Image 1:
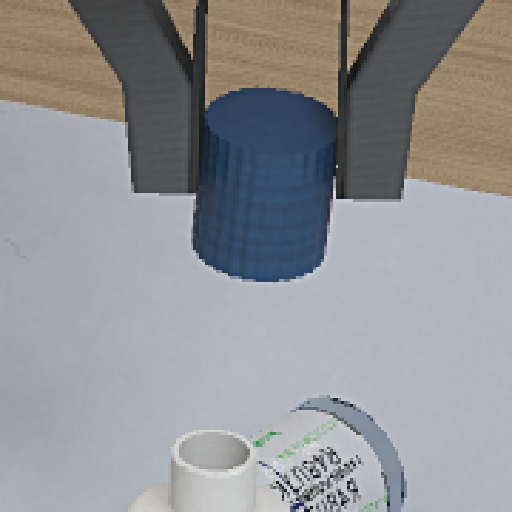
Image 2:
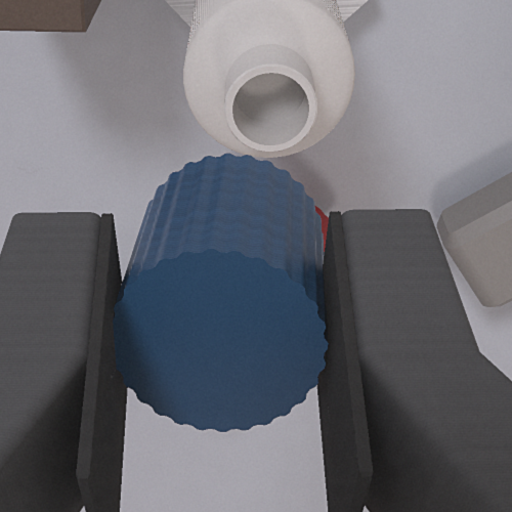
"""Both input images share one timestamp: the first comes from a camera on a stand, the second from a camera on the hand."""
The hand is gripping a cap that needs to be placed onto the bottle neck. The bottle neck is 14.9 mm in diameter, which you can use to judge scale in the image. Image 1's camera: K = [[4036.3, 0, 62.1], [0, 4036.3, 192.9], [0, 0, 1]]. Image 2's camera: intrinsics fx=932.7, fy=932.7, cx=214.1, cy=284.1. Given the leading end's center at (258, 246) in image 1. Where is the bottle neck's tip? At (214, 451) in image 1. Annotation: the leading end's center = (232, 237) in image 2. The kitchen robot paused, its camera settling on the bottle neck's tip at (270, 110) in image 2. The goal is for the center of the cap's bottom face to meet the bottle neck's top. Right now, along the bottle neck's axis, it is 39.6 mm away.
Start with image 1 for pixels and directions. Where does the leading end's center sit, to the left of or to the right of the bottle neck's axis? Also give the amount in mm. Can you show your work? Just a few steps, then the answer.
Leading end at (258, 246), bottle neck at (214, 451)
Gap along the axis ≈ 39.6 mm
Pushed straight on, it lands at (247, 449)
Its miss has a component of 33.2 px right
Scale that way ≈ 5.9 px/mm
Offset = 33.2 / 5.9 = 5.6 mm
=> 5.6 mm right
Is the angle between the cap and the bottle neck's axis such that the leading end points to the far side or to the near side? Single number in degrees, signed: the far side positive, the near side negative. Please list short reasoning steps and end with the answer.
Leading end at (258, 246)
20 mm back along its center line: (270, 141)
If it were straight, that would be at (264, 139)
The difference has a component of 1.6 px to the near side
At about 2.88 px/mm, that's 1.6 / 2.88 = 0.6 mm
Its rear end leans asin(0.6 / 20) = 2° that way, so its leading end points to the far side
=> 2
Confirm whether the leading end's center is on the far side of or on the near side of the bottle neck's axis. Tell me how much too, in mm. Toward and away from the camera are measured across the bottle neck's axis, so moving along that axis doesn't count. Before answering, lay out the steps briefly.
Image 1: leading end at (258, 246), bottle neck at (214, 451)
Image 2: leading end at (232, 237), bottle neck at (270, 110)
Let g be the gap along the axis, d the offset away from image 1's camera, and s the offset to the right in image 1
s ≈ 5.6 mm
In image 1 it looks 34.1 mm out along the axis: 0.85 g + 0.53 d = 34.1
In image 2 it looks 15.1 mm out along the axis: 0.36 g + 0.93 d - 0.07 s = 15.1
Solving: g = 39.2 mm, d = 1.5 mm
=> 1.5 mm to the far side
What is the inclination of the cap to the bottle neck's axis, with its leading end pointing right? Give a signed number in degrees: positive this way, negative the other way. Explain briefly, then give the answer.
Leading end at (258, 246)
20 mm back along its center line: (270, 141)
If it were straight, that would be at (264, 139)
The difference has a component of 6.2 px right
At about 6.16 px/mm, that's 6.2 / 6.16 = 1.0 mm
Its rear end leans asin(1.0 / 20) = 3° that way, so its leading end points left
=> -3
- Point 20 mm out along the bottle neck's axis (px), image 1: (219, 350)
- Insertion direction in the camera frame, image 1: [-0.02, 0.88, 0.48]
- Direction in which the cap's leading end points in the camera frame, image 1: [-0.07, 0.86, 0.51]
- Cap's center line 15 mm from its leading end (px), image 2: (223, 300)
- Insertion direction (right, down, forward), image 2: [0.03, -0.53, 0.85]
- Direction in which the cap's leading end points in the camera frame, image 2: [0.08, -0.50, 0.86]
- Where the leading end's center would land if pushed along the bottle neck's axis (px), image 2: (235, 117)
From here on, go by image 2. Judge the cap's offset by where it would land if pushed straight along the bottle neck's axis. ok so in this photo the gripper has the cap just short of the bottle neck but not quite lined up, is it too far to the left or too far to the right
too far to the left
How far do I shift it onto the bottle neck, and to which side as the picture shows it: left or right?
5.6 mm to the right
